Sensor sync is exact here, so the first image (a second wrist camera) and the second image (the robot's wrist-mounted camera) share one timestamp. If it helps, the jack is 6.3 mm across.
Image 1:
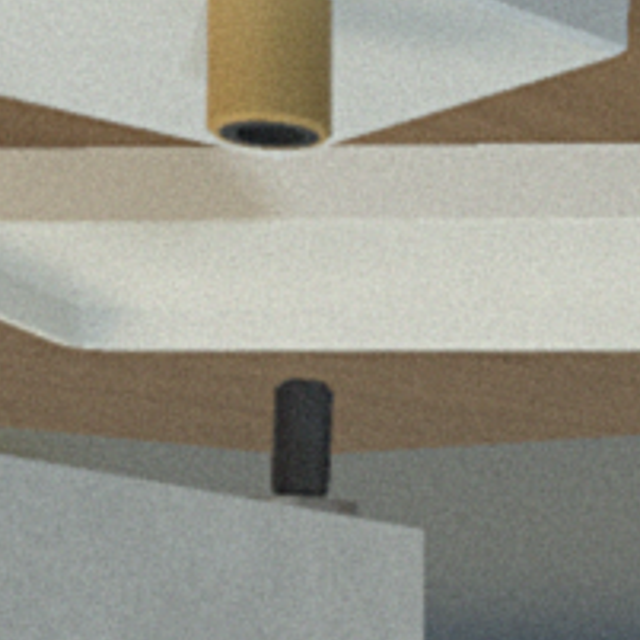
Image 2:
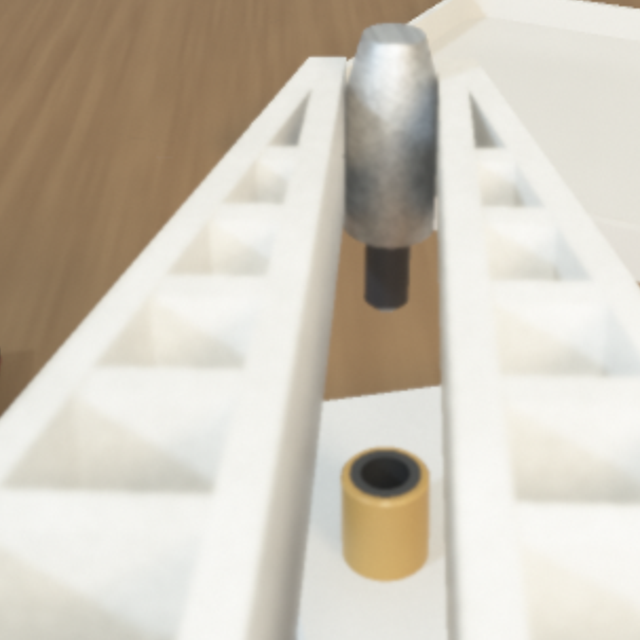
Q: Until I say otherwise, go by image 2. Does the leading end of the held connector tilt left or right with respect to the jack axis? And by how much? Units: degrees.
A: 2° left
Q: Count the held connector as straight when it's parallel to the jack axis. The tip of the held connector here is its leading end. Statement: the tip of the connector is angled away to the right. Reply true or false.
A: false
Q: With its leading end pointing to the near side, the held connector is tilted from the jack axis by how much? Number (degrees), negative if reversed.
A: -1
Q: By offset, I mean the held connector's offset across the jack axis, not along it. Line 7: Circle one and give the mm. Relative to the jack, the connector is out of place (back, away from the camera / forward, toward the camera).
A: Back, away from the camera, 5.1 mm
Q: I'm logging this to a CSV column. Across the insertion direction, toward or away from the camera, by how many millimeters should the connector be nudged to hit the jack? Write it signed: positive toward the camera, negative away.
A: 5.1
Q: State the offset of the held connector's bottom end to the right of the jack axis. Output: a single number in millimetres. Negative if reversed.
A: 0.1
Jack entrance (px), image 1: (269, 135)
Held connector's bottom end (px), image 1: (304, 381)
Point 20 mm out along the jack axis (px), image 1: (268, 357)
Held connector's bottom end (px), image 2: (386, 302)
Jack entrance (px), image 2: (385, 473)
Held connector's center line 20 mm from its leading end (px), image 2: (390, 156)
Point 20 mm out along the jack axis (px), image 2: (385, 336)
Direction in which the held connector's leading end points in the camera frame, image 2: [-0.01, 0.92, 0.39]
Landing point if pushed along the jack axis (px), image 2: (386, 447)
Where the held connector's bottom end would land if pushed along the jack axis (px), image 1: (305, 148)
